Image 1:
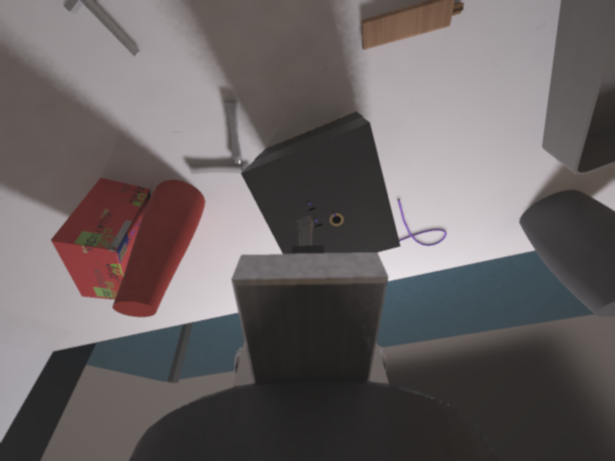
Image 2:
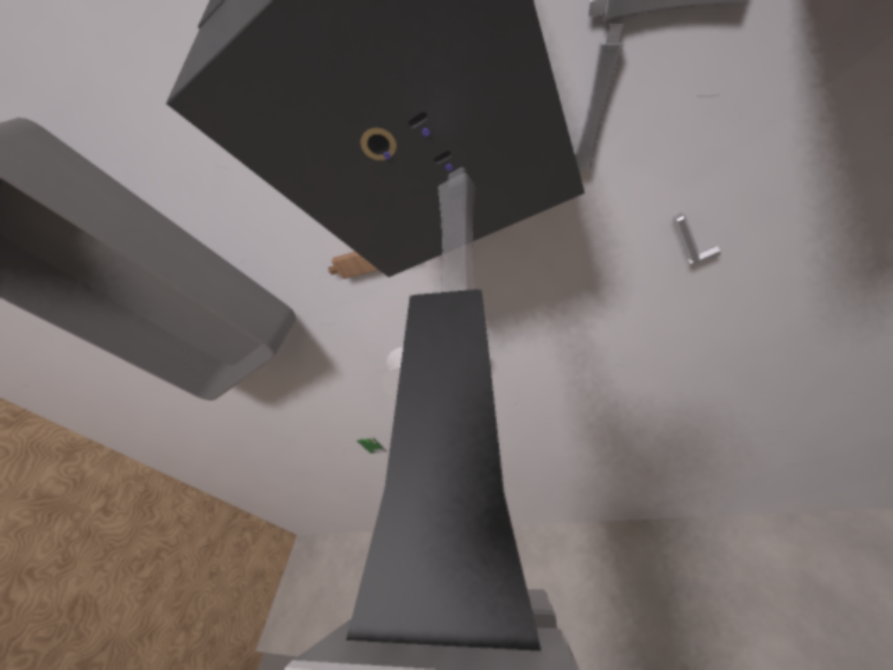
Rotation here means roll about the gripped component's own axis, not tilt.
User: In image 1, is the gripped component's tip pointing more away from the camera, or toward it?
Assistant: away

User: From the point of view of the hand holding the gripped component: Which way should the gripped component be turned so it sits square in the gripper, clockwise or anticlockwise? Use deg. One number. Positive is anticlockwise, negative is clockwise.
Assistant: -23
